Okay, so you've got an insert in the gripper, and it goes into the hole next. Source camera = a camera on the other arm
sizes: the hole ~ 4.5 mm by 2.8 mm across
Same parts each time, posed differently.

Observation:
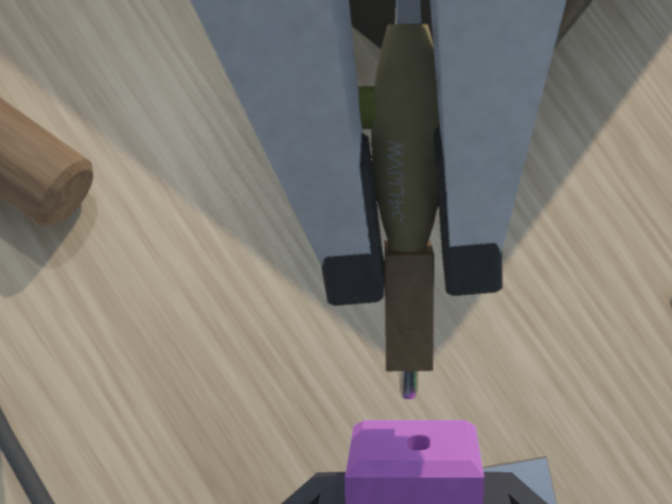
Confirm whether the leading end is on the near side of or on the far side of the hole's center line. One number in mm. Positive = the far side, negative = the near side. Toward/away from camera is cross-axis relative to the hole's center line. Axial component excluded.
0
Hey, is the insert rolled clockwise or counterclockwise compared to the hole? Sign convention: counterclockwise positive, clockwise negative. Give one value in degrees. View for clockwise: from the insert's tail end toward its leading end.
2.2
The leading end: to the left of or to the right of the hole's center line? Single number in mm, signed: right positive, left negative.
-1
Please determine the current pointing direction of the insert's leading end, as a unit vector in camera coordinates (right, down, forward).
[0.00, 0.95, 0.30]

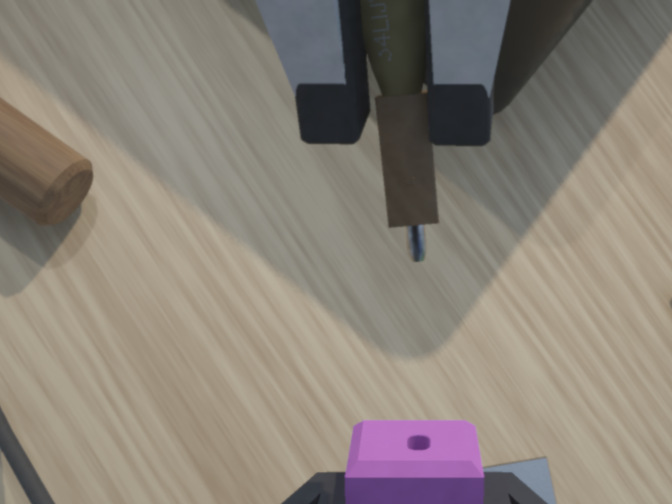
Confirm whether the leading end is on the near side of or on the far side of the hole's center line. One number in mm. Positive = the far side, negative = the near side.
0
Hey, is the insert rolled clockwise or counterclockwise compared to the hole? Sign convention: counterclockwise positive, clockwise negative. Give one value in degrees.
-0.3
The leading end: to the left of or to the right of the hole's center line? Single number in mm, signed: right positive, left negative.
0
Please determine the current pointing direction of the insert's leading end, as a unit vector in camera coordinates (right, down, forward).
[0.09, 0.95, 0.30]

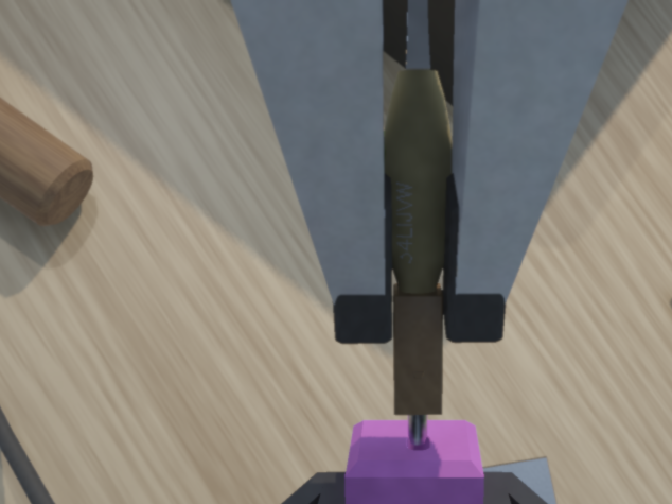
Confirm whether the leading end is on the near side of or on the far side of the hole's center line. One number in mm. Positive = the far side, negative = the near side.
-3
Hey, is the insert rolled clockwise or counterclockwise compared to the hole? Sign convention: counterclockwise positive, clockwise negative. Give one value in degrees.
0.9
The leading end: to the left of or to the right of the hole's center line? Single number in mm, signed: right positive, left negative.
0
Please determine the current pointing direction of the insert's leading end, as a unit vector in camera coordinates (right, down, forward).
[0.00, 0.98, 0.21]

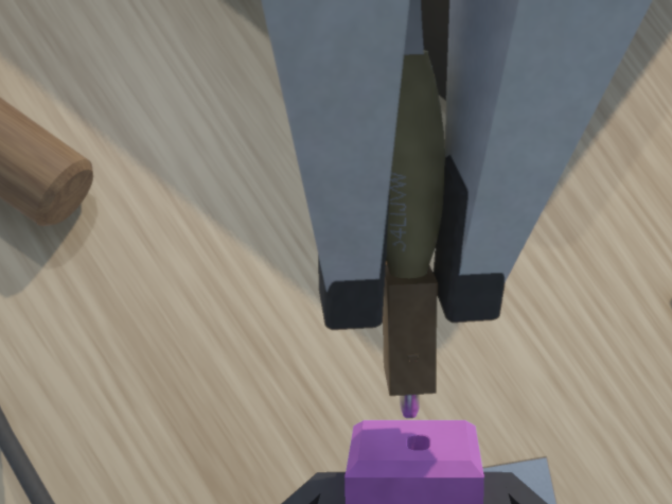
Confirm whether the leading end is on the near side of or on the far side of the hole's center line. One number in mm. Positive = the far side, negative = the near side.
1
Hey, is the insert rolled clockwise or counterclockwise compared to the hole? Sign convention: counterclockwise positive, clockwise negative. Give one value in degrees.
6.7
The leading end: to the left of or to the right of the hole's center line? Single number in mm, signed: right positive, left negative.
-1
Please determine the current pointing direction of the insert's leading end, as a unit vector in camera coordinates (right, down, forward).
[0.00, 0.93, 0.38]

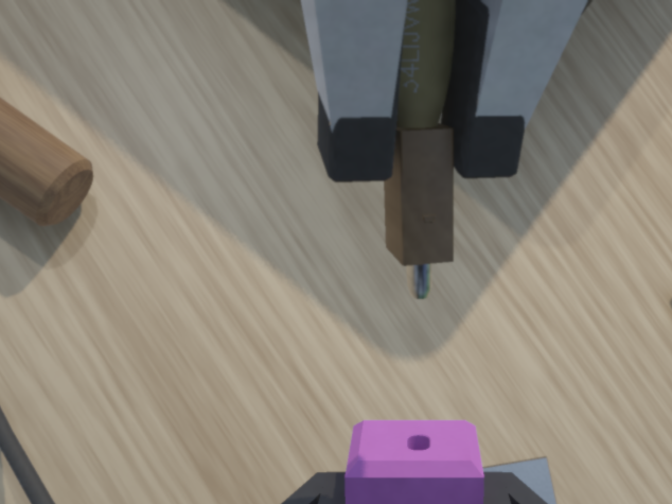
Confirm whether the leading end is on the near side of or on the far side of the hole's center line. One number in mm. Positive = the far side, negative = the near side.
-5
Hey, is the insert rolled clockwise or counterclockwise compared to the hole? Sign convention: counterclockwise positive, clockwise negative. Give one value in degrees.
14.5
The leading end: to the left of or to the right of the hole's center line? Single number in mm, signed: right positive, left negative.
0
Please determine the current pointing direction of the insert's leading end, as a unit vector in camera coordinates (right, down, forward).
[0.02, 0.94, 0.33]
